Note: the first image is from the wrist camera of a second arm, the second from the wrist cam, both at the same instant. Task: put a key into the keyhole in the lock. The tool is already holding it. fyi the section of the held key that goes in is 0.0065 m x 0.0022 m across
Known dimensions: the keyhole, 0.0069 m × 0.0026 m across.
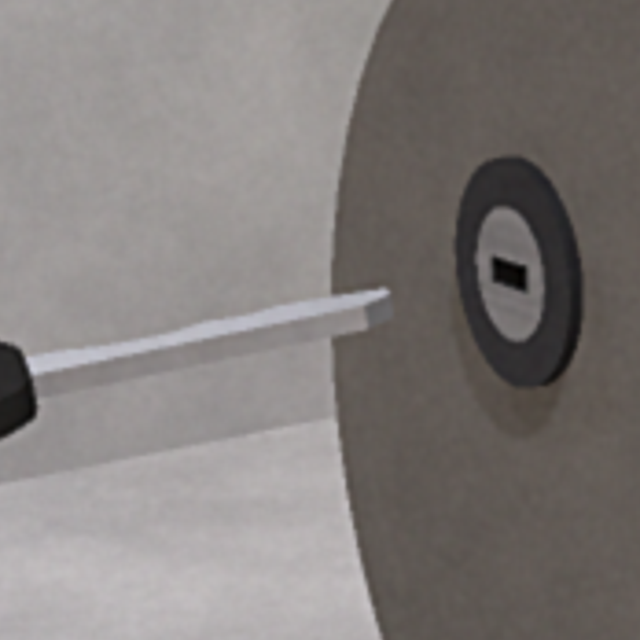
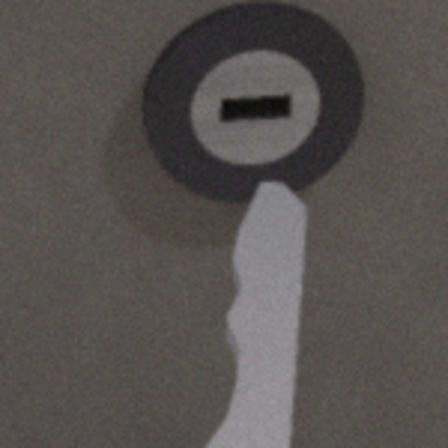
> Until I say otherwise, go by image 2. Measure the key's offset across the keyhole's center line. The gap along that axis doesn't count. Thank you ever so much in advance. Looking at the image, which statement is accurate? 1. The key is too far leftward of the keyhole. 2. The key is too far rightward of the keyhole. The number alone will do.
1
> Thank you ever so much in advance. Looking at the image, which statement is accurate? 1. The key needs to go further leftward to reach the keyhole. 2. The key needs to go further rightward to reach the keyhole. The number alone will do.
2
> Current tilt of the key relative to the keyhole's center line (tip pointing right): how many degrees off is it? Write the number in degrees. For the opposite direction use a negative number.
14
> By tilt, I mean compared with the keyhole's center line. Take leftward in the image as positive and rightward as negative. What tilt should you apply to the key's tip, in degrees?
14°
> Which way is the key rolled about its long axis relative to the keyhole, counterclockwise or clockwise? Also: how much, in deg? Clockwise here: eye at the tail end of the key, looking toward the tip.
0°
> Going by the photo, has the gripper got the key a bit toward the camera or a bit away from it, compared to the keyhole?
A bit away from the camera, 0.8 mm.
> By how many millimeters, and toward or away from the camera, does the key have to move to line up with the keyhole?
0.8 mm toward the camera.
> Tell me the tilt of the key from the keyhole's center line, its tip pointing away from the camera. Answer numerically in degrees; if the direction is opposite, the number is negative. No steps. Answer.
-2
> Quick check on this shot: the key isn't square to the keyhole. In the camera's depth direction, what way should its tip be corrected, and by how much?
Away from the camera, 2°
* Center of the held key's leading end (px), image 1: (389, 302)
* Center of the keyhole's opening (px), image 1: (510, 274)
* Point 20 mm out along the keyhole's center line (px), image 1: (315, 305)
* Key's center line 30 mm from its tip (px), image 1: (66, 370)
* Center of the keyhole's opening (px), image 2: (255, 108)
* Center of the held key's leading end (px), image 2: (271, 192)
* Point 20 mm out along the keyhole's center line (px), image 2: (291, 235)
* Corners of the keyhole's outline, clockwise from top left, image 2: (220, 98), (291, 94), (290, 117), (219, 122)
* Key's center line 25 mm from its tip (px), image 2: (249, 410)
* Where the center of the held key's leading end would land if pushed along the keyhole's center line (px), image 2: (250, 116)
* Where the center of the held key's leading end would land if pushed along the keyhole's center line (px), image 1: (507, 283)
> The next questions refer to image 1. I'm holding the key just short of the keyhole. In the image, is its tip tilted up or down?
Up
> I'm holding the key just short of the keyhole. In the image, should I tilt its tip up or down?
Down
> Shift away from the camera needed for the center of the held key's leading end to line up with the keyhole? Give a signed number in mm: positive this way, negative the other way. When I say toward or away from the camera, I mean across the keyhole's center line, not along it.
-0.7
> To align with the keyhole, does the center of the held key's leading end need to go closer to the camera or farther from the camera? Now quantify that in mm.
Closer, 0.7 mm
